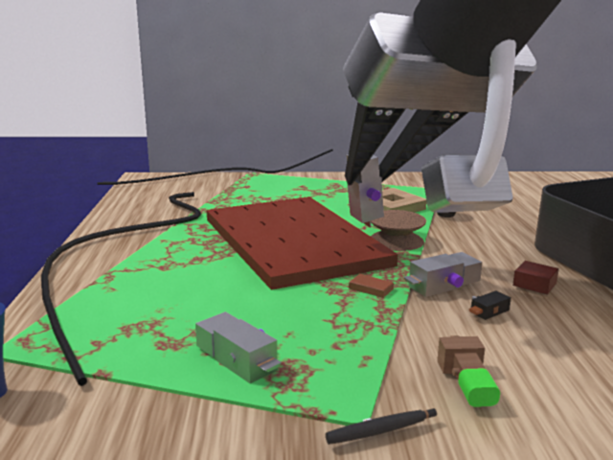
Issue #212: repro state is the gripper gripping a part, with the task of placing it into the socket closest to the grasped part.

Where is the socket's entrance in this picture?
(370, 248)

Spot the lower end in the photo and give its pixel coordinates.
(367, 225)

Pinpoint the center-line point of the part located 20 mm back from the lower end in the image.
(365, 204)

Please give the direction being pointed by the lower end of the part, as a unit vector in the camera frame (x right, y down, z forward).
[0.11, 0.90, 0.43]

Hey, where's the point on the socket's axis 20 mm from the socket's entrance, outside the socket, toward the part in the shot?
(371, 226)

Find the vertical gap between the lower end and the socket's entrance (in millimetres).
18.9

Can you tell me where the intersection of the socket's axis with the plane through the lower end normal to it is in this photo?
(371, 227)

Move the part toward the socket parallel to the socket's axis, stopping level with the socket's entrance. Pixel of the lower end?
(366, 245)

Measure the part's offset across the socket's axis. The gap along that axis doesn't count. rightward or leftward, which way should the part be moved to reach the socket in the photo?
rightward

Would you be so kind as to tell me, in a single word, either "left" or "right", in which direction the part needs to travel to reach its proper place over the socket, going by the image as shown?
right

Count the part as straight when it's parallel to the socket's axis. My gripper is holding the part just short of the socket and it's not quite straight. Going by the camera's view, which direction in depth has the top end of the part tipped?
Toward the camera

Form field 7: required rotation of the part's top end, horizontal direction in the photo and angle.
Right, 7°

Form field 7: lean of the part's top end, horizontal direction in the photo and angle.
Left, 7°

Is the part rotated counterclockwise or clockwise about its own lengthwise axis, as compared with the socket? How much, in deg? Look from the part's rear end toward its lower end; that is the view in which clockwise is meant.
Unclear from this view: probably between 24 deg clockwise and 8 deg counterclockwise. A closer look or another angle would help.

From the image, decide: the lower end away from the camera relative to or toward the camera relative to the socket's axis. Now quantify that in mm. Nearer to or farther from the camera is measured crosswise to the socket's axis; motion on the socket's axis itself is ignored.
Hard to tell from this view: probably between 1.0 mm toward and 9.0 mm away. I'd look again from closer, or from another side.
